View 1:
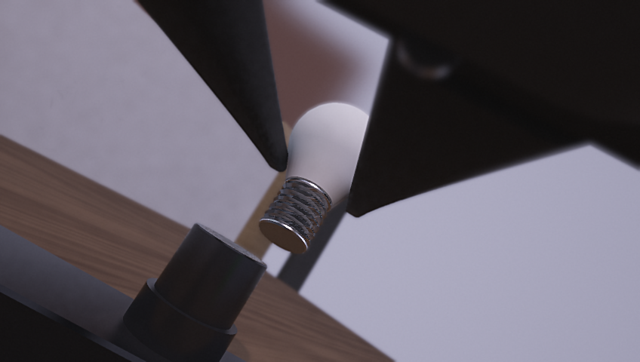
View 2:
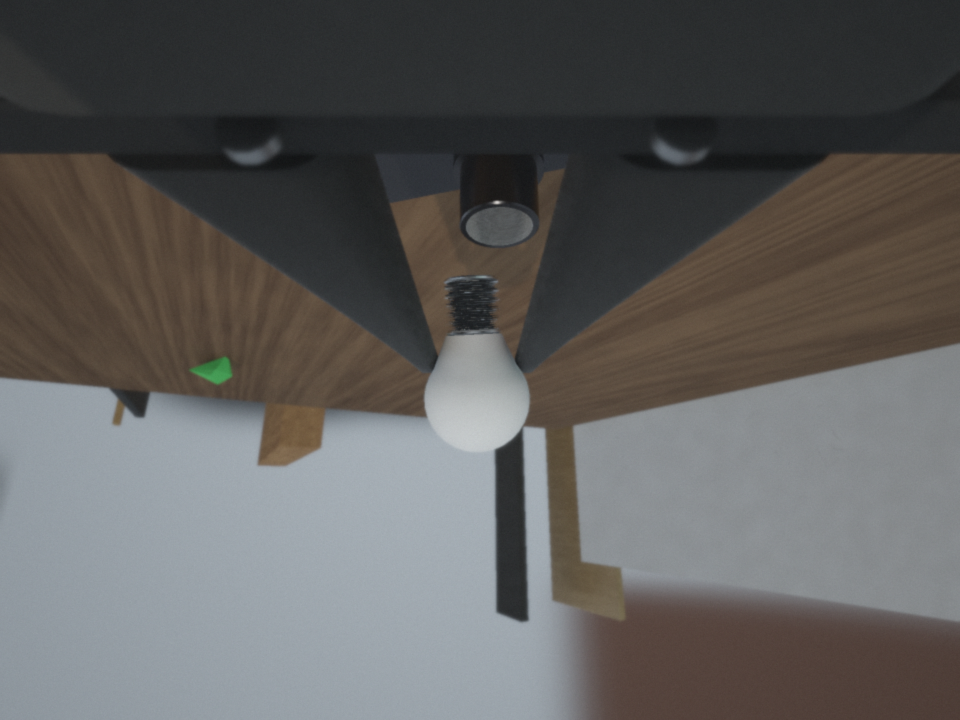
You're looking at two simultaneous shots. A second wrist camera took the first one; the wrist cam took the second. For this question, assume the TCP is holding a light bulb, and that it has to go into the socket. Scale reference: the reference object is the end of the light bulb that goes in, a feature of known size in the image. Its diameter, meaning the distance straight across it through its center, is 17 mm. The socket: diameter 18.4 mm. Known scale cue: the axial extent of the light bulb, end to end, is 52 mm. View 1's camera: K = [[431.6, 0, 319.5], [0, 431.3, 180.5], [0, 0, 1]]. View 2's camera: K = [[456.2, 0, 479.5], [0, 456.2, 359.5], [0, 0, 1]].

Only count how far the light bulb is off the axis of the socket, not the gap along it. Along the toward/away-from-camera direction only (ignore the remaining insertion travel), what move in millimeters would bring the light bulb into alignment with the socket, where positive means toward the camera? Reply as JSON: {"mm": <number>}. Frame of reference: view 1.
{"mm": 13}
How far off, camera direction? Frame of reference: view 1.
13 mm too far from the camera.
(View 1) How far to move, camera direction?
13 mm toward the camera.
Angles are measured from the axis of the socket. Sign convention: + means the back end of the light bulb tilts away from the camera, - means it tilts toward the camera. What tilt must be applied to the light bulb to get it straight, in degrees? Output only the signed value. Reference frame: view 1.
-21
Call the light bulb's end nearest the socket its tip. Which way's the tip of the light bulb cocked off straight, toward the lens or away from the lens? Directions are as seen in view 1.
Toward
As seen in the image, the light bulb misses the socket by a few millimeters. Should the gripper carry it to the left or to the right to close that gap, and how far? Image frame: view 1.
To the left, 11 mm
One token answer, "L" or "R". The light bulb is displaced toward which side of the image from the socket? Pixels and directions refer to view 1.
R
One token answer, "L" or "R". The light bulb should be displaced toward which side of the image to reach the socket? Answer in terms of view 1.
L
